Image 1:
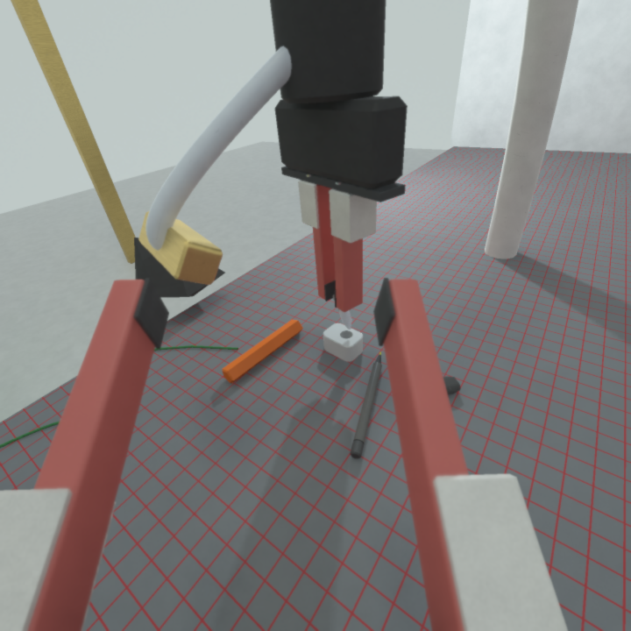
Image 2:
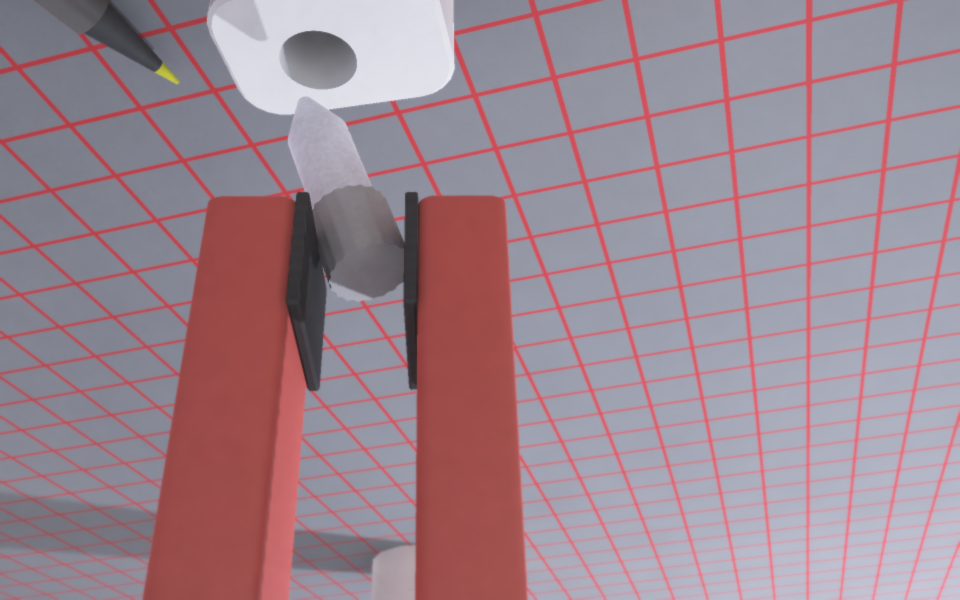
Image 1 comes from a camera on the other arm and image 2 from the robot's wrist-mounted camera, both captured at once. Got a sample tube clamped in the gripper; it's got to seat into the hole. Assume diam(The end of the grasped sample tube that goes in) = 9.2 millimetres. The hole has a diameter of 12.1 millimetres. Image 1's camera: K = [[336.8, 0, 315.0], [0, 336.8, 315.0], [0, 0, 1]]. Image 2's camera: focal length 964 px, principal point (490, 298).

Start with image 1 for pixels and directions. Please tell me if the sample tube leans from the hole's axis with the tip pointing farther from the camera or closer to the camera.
Closer
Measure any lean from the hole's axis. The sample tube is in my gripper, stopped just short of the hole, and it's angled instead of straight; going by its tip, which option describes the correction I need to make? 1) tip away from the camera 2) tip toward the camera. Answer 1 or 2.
1
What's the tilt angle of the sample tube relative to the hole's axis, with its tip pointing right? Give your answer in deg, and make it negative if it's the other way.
15
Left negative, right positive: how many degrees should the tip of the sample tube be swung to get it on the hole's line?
-15°
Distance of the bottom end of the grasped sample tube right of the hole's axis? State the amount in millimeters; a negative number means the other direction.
3
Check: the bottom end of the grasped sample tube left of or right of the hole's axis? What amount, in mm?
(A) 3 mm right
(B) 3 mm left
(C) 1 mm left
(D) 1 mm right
A
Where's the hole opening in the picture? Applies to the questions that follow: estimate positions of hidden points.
(346, 334)
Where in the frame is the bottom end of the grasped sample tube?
(349, 329)
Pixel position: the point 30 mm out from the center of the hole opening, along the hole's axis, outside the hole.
(345, 308)
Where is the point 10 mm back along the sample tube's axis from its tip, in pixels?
(346, 319)
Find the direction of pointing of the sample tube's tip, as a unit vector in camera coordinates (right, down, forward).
[0.31, 0.88, 0.37]
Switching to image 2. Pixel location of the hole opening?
(318, 61)
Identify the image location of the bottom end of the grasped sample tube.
(304, 102)
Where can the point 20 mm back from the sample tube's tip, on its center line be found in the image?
(338, 190)
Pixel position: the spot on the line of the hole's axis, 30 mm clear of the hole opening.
(303, 209)
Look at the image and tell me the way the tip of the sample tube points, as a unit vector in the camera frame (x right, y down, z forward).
[-0.35, -0.75, 0.56]
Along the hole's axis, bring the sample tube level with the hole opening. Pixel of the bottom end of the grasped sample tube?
(307, 73)
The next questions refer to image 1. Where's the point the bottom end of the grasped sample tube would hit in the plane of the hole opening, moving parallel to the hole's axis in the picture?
(349, 334)
